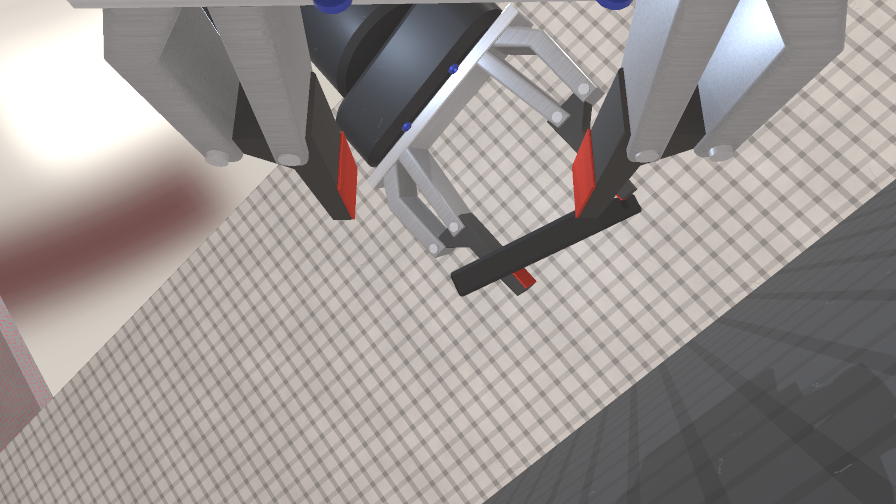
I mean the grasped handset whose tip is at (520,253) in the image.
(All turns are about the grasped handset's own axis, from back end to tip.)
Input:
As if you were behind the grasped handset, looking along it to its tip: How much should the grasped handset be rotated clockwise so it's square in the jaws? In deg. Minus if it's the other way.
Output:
+17.0
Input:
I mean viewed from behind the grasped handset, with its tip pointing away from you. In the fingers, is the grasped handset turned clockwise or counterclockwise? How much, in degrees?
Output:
Counterclockwise, 17.0°
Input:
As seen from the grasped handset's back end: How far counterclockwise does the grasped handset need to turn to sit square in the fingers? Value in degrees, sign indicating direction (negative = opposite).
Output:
-17.0
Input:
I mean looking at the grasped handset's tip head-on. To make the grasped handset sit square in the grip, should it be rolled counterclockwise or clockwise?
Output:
Counterclockwise
